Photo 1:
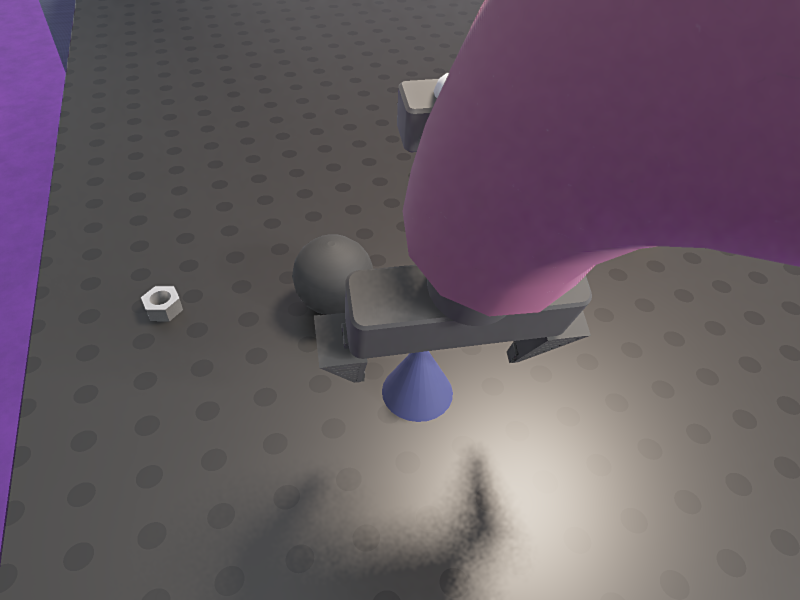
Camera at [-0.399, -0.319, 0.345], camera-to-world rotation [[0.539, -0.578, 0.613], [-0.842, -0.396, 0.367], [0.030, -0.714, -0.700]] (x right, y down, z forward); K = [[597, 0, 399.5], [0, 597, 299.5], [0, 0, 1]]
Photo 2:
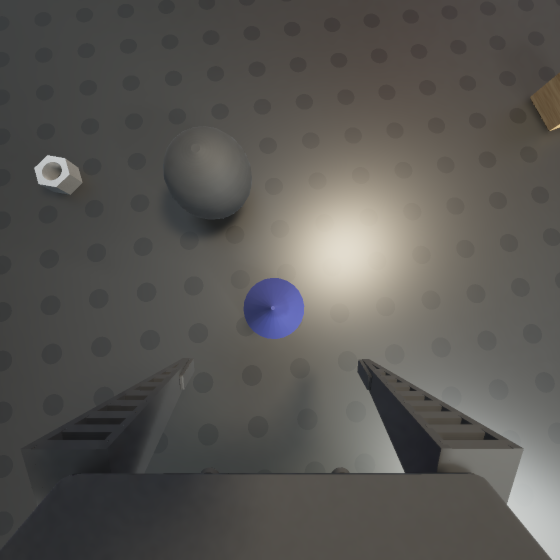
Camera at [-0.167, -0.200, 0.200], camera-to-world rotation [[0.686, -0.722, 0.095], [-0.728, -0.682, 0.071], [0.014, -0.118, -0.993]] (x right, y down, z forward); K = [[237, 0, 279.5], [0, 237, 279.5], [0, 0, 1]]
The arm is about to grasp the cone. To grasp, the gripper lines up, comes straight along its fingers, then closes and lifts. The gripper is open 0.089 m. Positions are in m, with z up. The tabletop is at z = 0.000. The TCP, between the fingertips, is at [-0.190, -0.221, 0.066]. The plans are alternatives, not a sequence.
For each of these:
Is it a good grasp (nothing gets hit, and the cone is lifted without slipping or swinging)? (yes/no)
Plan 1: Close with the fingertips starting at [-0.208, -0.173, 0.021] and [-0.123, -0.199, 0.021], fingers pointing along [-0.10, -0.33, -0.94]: no
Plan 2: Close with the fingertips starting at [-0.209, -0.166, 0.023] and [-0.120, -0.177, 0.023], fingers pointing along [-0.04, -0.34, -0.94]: no
